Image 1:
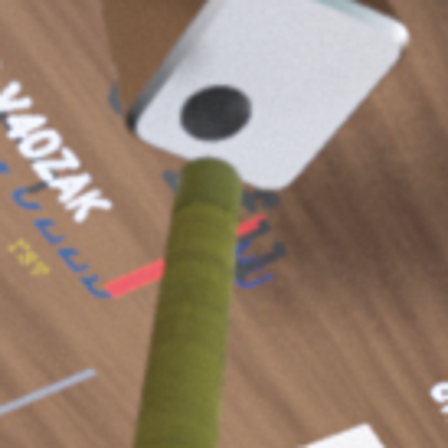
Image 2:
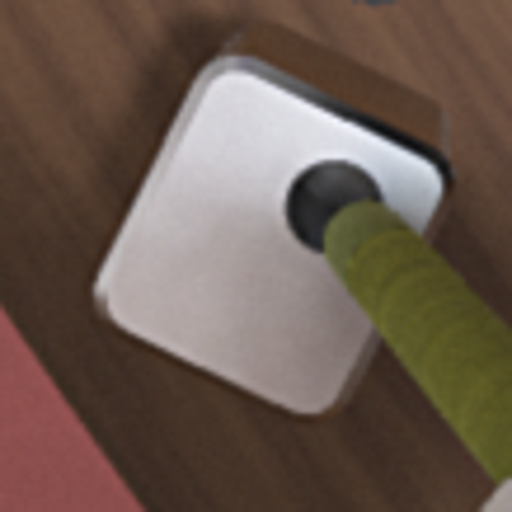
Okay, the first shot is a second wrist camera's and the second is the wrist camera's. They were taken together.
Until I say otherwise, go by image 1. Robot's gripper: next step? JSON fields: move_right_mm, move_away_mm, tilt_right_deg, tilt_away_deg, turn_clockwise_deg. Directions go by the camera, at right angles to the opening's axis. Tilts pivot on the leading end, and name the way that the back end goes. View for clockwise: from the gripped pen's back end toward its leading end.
{"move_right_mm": 3.2, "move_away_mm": 1.3, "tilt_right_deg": 13, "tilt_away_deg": 9, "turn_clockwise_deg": 0}
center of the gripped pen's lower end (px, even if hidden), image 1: (210, 177)
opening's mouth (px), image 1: (215, 113)
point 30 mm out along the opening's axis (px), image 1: (262, 264)
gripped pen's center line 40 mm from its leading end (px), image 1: (181, 395)
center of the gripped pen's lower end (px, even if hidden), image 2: (363, 239)
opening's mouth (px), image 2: (334, 207)
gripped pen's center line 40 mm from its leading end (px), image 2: (487, 383)
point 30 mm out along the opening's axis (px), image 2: (319, 277)
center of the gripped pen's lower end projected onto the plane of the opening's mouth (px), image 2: (367, 209)
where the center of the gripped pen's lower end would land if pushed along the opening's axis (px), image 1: (191, 113)
